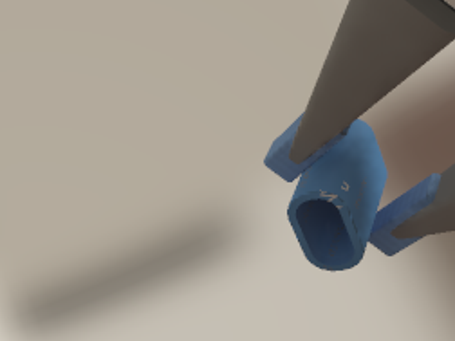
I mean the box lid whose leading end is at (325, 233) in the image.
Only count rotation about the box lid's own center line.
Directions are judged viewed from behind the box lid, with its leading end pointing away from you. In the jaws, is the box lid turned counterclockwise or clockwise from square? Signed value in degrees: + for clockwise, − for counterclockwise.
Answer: -30
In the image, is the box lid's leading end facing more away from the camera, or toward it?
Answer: toward
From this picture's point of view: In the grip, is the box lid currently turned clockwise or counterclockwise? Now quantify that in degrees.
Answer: 30 deg clockwise
